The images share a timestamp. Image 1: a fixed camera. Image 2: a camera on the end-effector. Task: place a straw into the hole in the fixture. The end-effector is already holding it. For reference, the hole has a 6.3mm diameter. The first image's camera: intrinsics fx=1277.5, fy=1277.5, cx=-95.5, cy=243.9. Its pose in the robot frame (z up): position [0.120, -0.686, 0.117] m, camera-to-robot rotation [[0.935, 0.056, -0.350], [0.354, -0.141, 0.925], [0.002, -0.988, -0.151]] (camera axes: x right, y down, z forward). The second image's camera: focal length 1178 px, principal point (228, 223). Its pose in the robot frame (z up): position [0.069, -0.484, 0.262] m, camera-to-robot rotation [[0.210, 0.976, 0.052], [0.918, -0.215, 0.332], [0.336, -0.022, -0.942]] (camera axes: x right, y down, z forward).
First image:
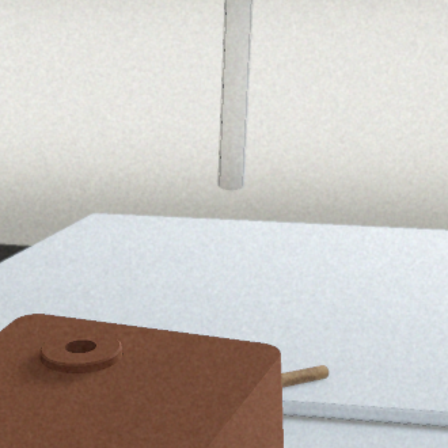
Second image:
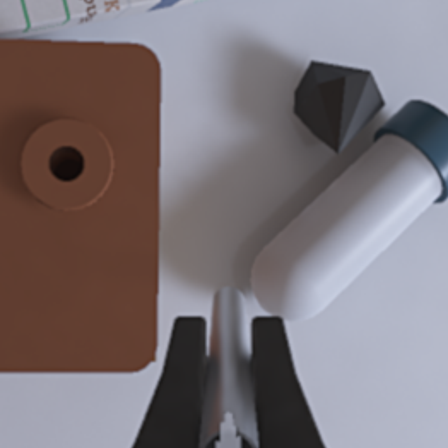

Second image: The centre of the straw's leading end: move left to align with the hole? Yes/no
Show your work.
Tip at (228, 303), hole at (66, 163)
Gap along the axis ≈ 27.4 mm
Pushed straight in, it lands at (211, 297)
Its miss has a component of 144.7 px right
Scale that way ≈ 5.7 px/mm
Offset = 144.7 / 5.7 = 25.4 mm
=> Yes
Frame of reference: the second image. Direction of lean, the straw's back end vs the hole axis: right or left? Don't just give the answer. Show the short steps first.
Tip at (228, 303)
50 mm back along its center line: (228, 376)
If it were straight, that would be at (279, 322)
The difference has a component of 50.3 px left
At about 8.89 px/mm, that's 50.3 / 8.89 = 5.7 mm
Its back end leans asin(5.7 / 50) = 7° that way, so its tip points right
=> Left
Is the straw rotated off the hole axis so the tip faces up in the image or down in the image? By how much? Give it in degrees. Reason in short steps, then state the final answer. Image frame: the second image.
Tip at (228, 303)
50 mm back along its center line: (228, 376)
If it were straight, that would be at (279, 322)
The difference has a component of 54.5 px down in the image
At about 9.03 px/mm, that's 54.5 / 9.03 = 6.0 mm
Its back end leans asin(6.0 / 50) = 7° that way, so its tip points up in the image
=> Up, 7 degrees
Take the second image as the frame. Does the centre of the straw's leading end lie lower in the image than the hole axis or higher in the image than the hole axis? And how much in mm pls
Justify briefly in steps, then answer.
Tip at (228, 303), hole at (66, 163)
Gap along the axis ≈ 27.4 mm
Pushed straight in, it lands at (211, 297)
Its miss has a component of 132.9 px down in the image
Scale that way ≈ 5.71 px/mm
Offset = 132.9 / 5.71 = 23.3 mm
=> Lower, 23.3 mm
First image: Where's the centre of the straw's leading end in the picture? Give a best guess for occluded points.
(231, 184)
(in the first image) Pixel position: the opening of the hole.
(80, 346)
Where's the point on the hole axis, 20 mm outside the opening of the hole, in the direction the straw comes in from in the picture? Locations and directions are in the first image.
(72, 253)
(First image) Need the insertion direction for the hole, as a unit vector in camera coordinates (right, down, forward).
[0.13, 0.93, 0.33]
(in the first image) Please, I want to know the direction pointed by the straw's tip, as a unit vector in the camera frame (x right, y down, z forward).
[0.08, 0.87, 0.48]
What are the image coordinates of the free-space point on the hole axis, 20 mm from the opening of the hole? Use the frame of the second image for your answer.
(63, 154)
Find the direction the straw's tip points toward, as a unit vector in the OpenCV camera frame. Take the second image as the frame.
[0.00, -0.09, 1.00]
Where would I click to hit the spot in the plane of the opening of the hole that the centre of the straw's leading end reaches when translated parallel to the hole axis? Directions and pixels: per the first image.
(236, 310)
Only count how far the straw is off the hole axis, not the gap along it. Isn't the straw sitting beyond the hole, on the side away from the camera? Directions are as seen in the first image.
Yes
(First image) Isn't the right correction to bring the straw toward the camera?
Yes
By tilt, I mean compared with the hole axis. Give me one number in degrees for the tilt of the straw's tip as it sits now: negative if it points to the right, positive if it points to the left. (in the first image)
+4°
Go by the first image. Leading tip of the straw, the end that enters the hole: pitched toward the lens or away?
Away
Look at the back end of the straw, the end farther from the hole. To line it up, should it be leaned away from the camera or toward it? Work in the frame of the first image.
Away
